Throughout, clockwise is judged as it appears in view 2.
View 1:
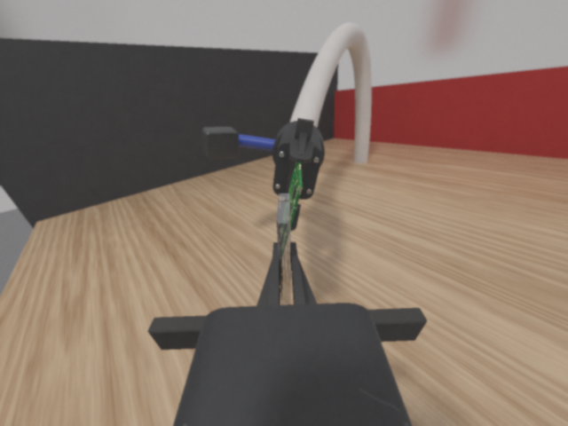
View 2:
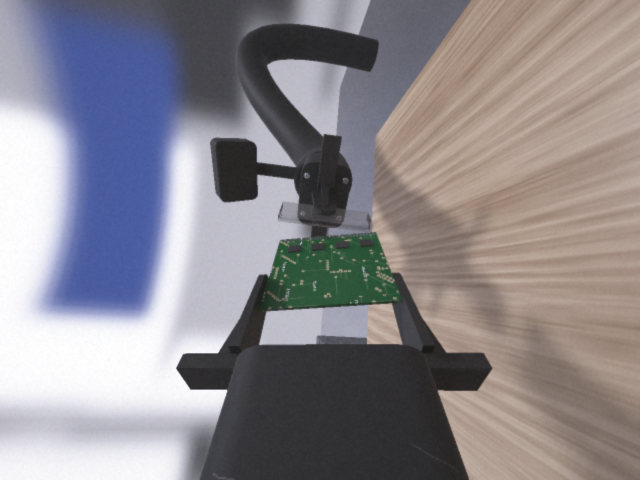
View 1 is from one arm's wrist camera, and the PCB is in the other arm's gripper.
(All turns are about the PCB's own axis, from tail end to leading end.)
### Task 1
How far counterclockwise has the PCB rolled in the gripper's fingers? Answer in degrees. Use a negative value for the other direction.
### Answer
4
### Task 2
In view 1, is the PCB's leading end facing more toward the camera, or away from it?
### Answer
toward
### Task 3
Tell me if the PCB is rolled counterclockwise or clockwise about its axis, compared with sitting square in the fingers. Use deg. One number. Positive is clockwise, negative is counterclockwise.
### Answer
-4
